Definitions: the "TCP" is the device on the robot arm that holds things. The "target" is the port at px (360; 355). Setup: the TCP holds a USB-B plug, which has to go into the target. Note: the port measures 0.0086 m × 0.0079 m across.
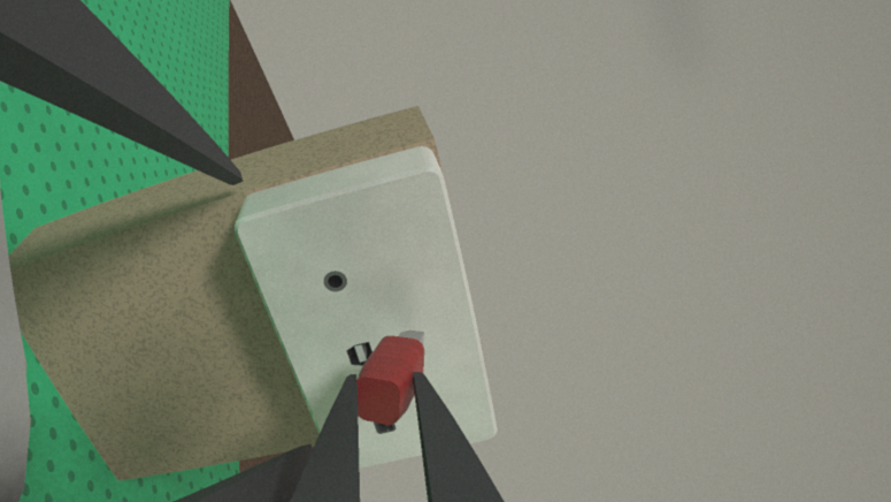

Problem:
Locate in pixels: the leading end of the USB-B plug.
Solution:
(412, 341)
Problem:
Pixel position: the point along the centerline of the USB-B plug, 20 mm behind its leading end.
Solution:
(394, 372)
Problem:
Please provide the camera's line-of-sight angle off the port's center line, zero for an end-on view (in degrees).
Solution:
36.0
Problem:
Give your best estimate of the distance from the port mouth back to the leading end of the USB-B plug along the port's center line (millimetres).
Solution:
7
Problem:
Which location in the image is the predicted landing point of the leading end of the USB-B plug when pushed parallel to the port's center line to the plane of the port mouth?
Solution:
(410, 329)
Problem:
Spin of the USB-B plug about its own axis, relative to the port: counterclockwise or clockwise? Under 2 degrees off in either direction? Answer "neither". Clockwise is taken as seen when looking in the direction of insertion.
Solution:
clockwise
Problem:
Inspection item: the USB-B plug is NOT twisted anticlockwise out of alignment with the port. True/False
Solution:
True
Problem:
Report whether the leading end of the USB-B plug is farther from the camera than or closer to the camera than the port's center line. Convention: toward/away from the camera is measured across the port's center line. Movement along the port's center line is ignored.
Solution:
closer
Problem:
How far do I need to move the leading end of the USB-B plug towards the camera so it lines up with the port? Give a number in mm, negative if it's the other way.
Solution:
-8
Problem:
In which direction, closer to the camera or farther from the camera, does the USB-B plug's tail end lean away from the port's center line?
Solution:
closer
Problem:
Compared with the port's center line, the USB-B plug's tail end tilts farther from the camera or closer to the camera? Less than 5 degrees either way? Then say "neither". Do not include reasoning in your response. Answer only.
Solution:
closer
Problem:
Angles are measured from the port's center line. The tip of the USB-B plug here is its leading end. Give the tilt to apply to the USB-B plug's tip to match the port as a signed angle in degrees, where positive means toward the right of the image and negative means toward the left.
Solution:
-18.3°
